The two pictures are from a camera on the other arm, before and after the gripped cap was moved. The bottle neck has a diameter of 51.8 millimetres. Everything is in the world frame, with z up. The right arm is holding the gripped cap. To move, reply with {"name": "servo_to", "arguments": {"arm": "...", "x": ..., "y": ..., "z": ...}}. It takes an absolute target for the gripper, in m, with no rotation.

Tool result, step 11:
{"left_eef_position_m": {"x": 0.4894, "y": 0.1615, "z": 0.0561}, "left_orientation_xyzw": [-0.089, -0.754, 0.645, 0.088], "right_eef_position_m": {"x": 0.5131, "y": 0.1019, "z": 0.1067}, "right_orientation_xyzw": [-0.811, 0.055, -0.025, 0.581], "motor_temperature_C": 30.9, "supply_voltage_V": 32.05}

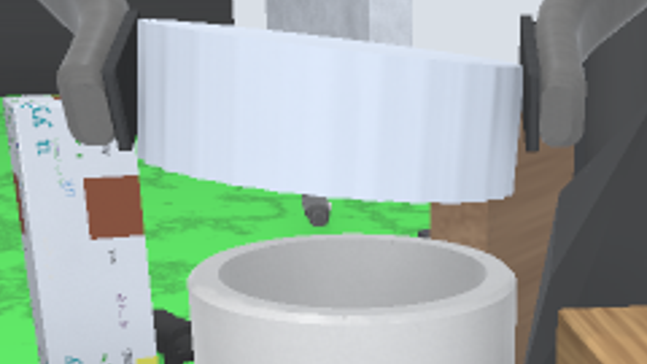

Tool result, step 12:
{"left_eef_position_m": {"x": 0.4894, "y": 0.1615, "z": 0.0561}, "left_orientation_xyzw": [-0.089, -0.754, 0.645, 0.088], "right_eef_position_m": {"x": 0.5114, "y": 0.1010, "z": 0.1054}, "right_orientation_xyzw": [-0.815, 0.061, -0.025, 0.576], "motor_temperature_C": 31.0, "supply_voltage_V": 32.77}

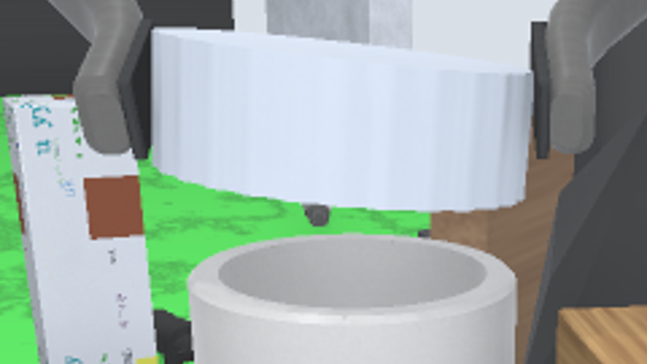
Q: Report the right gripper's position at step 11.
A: {"x": 0.5131, "y": 0.1019, "z": 0.1067}
